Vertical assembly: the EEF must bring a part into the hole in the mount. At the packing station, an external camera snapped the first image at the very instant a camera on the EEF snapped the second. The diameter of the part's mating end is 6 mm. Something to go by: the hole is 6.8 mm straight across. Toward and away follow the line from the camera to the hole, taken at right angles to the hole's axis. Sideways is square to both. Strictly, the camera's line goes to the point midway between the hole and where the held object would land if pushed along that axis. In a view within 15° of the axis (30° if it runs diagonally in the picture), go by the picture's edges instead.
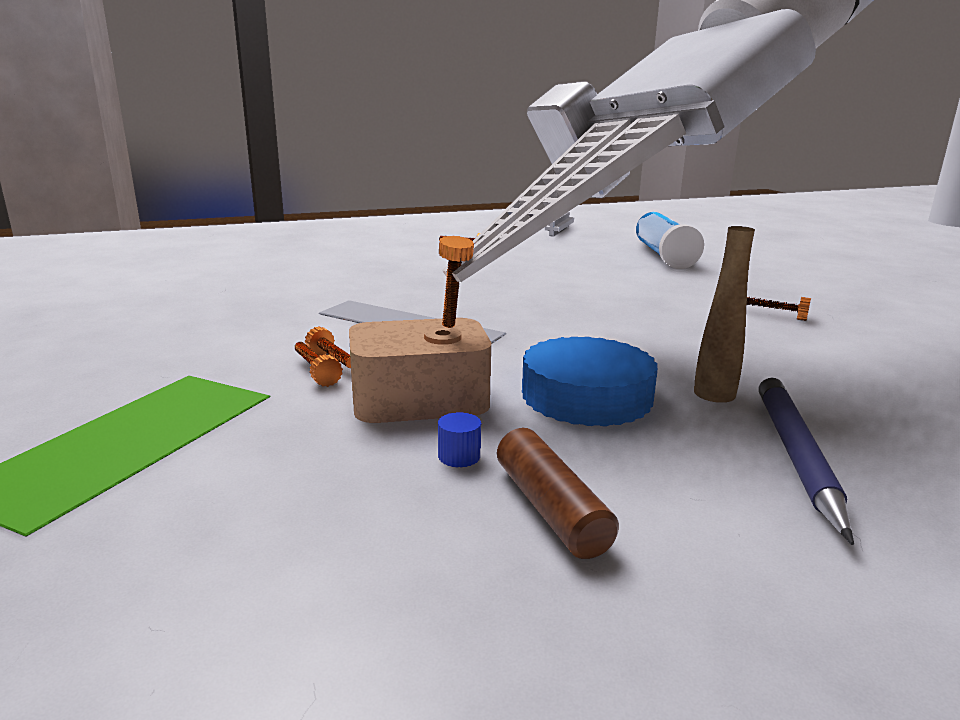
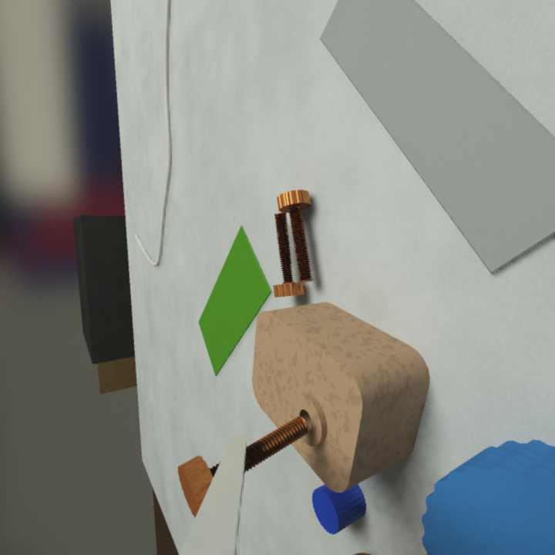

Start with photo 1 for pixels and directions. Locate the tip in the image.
[448, 325]
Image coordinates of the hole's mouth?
[442, 332]
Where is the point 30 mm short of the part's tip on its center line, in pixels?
[454, 261]
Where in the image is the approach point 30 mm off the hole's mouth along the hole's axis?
[442, 266]
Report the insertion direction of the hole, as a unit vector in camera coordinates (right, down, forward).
[-0.02, 0.92, 0.38]
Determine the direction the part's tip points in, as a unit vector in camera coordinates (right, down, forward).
[-0.11, 0.86, 0.50]
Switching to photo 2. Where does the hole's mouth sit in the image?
[305, 420]
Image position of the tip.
[303, 424]
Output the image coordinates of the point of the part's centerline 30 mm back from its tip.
[218, 475]
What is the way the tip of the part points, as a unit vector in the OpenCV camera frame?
[0.81, -0.24, 0.54]
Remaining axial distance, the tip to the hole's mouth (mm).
3.0 mm
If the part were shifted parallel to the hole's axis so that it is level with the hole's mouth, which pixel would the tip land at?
[310, 421]
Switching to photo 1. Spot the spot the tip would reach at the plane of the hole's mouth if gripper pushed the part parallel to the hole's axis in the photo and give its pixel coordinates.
[448, 331]
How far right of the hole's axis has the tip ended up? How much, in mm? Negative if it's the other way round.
2.5
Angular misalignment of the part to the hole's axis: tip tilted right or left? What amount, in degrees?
Left, 5.0 degrees
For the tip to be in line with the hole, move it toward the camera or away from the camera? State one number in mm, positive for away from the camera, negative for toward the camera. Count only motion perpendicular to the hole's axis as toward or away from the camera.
-1.7
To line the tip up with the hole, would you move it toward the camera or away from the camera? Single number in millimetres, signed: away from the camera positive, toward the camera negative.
-1.7
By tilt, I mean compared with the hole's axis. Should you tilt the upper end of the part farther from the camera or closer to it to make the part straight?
farther
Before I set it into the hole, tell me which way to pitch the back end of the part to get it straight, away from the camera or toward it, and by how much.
Away from the camera by 7.6°
